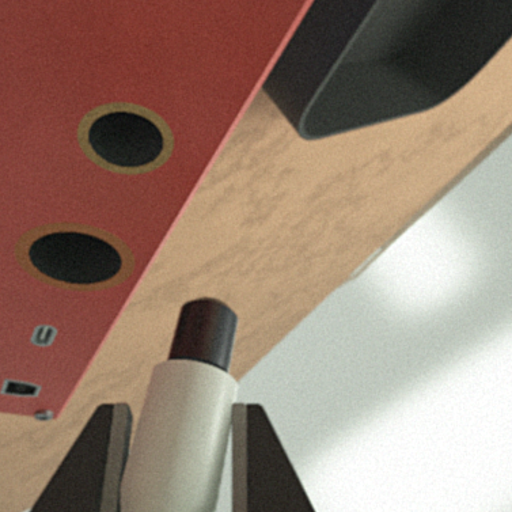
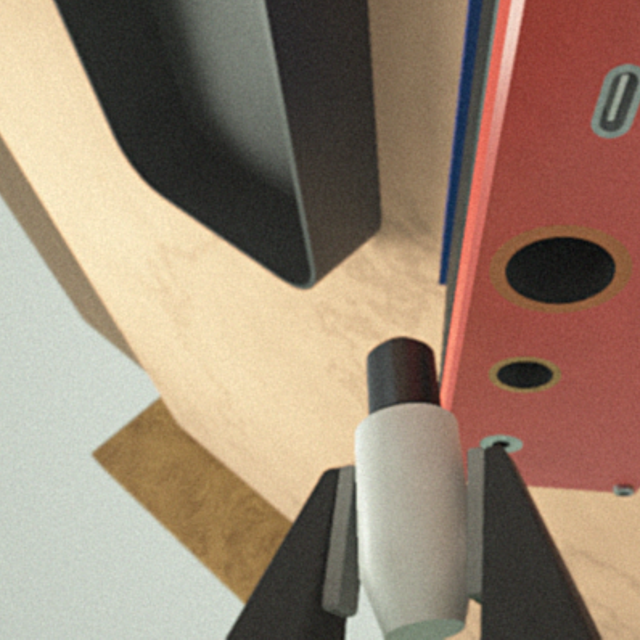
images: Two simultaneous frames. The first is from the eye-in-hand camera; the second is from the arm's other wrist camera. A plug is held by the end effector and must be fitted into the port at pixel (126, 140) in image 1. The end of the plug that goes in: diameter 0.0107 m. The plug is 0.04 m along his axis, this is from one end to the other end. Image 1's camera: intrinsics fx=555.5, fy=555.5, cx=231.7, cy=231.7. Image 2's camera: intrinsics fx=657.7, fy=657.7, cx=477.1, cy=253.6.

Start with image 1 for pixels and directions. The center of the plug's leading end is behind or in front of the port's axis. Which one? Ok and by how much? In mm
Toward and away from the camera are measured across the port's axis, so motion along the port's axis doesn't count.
30 mm behind
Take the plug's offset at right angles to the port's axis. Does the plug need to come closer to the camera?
Yes.
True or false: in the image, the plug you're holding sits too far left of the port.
False
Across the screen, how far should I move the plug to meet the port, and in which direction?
15 mm to the left
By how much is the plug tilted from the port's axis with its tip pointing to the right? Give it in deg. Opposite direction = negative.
11
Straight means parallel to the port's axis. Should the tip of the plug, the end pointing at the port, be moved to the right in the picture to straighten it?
No
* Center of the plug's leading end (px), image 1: [210, 308]
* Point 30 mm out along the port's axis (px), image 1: [103, 314]
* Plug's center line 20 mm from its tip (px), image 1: [187, 414]
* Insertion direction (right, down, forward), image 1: [-0.03, -0.78, 0.62]
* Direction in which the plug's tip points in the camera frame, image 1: [0.17, -0.77, 0.61]
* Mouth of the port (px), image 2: [524, 375]
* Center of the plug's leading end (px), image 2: [399, 350]
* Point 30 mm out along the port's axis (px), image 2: [527, 533]
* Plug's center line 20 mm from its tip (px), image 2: [410, 470]
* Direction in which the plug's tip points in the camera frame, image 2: [-0.15, -0.72, 0.68]
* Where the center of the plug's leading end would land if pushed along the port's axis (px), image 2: [406, 294]
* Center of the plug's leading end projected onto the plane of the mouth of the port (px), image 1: [210, 259]
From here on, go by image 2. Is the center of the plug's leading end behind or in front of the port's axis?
In front
